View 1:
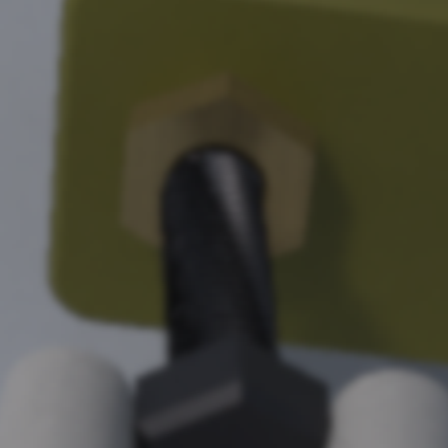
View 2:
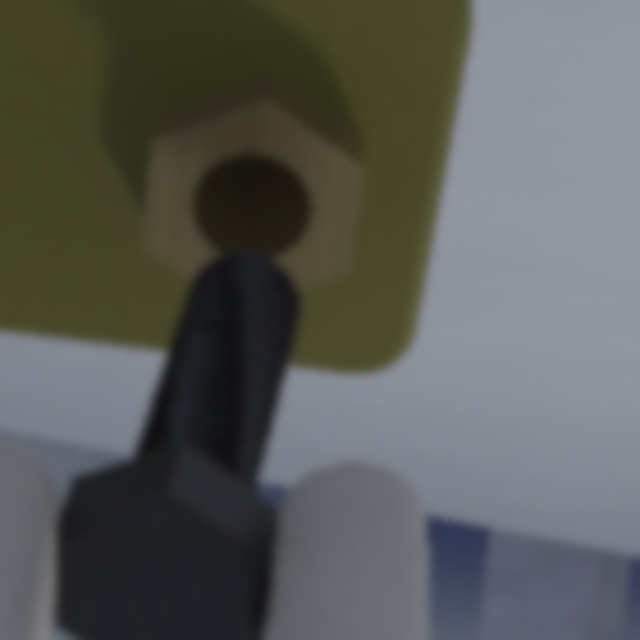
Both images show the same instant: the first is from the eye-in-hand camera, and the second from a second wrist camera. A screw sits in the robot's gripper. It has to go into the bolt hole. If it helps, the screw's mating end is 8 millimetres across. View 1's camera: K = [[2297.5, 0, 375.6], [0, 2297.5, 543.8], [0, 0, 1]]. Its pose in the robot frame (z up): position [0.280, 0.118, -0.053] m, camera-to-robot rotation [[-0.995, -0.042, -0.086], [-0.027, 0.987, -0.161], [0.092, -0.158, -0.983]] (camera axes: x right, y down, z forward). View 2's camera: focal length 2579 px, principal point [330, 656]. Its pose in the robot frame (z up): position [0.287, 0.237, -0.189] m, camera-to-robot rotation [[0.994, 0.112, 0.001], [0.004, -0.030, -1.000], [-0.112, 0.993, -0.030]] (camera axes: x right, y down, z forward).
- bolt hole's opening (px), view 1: [216, 190]
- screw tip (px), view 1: [211, 194]
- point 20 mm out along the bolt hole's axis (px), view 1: [196, 336]
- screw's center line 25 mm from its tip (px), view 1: [226, 396]
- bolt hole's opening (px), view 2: [251, 208]
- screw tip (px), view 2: [246, 299]
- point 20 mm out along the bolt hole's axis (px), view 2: [238, 370]
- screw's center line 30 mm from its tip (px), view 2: [168, 562]
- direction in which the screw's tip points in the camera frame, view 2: [0.12, -0.62, 0.78]
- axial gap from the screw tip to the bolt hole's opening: 6 mm
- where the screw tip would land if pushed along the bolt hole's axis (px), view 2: [249, 251]
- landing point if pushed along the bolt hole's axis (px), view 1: [216, 152]
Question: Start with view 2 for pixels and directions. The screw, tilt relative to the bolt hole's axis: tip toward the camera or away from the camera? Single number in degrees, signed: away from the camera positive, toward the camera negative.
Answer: 1
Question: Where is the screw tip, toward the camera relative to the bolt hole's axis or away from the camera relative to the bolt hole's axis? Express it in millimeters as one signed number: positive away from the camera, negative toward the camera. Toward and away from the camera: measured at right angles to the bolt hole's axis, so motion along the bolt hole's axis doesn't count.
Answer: 3
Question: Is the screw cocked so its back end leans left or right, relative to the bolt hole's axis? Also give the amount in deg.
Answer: left, 6°
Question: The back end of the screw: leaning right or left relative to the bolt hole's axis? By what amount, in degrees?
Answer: left, 6°
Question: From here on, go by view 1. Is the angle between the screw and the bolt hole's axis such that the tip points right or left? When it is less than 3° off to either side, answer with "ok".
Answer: left
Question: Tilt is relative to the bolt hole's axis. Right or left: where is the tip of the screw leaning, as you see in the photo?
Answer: left
